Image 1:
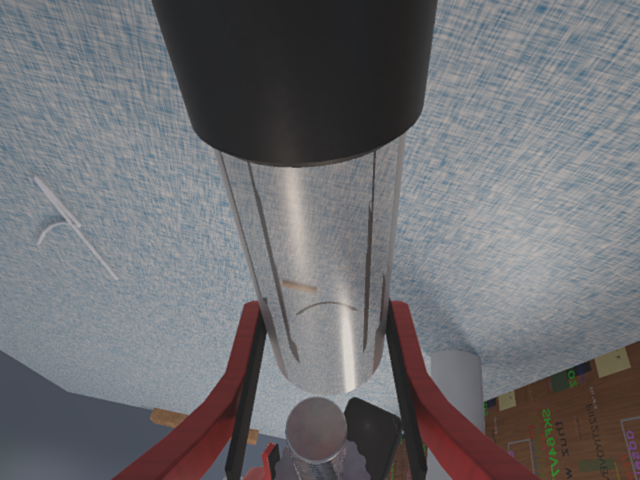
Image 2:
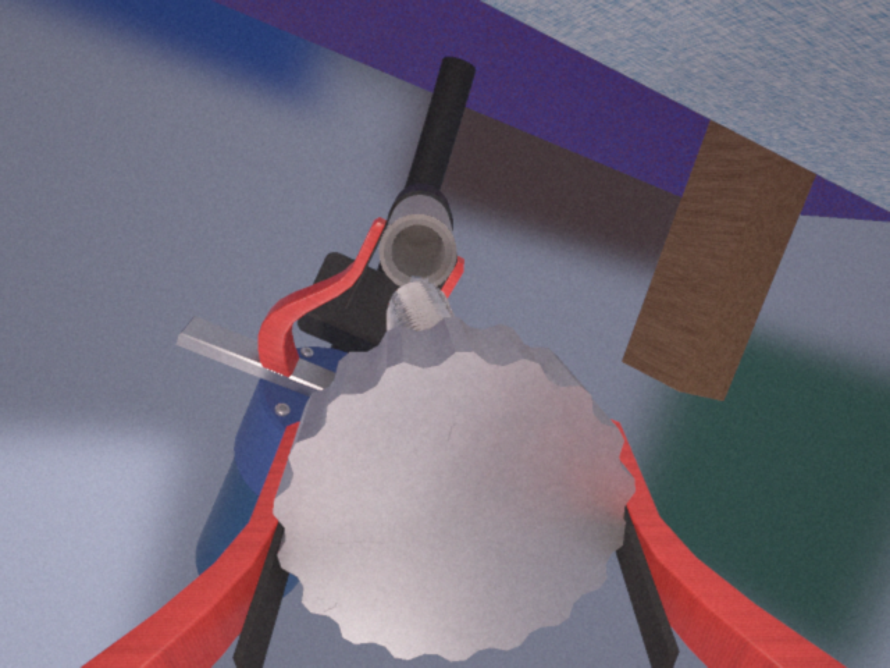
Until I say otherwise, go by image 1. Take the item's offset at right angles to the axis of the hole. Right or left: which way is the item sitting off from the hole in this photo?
left

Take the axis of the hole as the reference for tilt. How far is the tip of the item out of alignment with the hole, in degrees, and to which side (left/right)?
2 degrees, right

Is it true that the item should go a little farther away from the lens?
Yes

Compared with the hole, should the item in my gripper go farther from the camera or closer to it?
It should go farther from the camera.

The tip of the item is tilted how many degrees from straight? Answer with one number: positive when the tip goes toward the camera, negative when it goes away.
+4°

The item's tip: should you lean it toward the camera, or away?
away
